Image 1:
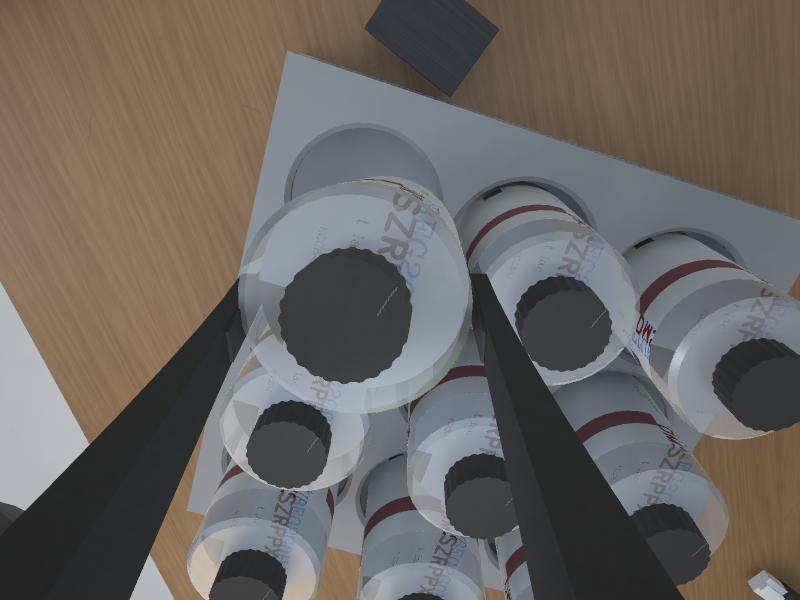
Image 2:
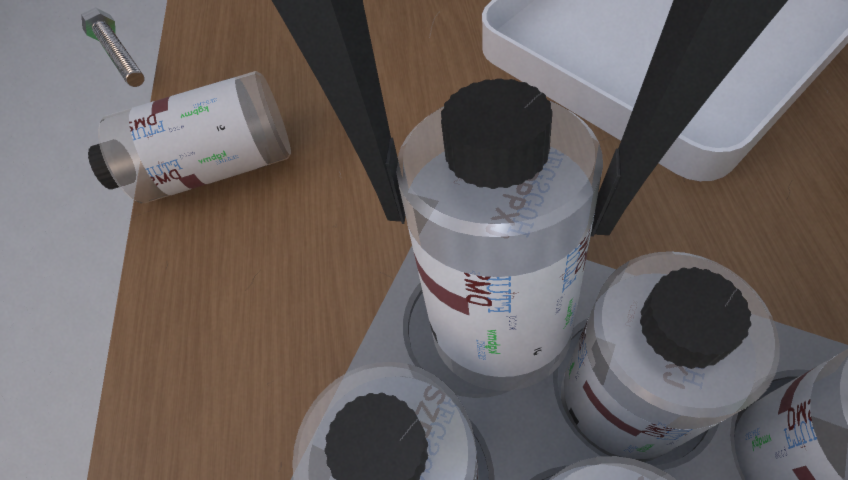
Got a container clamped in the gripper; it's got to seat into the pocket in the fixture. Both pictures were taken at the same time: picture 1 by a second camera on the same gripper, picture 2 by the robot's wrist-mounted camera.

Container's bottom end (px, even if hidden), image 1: [387, 247]
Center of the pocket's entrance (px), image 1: [363, 205]
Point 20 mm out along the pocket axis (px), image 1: [358, 217]
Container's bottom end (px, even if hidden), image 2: [500, 327]
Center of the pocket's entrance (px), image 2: [476, 323]
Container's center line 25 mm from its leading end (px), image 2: [500, 290]
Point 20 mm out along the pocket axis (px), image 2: [475, 303]
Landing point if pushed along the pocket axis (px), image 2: [499, 348]
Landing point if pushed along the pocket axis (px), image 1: [390, 230]

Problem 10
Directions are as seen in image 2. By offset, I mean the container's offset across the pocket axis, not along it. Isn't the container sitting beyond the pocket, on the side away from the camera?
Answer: No

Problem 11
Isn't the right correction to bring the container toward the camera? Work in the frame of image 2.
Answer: No

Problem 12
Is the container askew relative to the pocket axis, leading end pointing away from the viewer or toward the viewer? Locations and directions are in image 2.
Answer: Toward

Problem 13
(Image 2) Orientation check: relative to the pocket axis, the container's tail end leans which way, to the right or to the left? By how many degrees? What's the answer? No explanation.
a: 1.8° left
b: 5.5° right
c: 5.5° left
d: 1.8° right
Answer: a

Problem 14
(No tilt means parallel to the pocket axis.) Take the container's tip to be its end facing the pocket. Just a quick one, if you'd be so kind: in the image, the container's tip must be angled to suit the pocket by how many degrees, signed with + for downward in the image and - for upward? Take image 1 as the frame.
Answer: -8.2°

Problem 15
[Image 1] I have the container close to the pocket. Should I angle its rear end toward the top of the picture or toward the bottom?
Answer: Bottom
